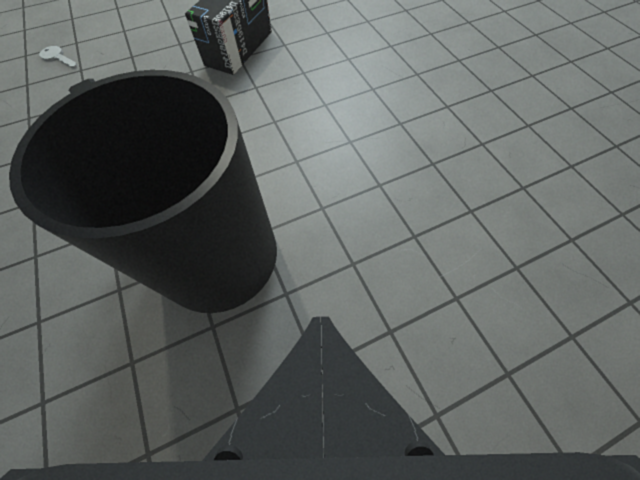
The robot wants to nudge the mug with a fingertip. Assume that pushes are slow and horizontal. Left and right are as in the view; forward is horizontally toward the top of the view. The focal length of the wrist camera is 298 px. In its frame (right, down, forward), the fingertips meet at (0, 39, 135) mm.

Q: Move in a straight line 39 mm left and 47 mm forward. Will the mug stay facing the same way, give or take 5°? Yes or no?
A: No

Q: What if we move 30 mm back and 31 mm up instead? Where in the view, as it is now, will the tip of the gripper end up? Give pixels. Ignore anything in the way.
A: (320, 407)

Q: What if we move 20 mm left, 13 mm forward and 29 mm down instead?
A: (285, 312)
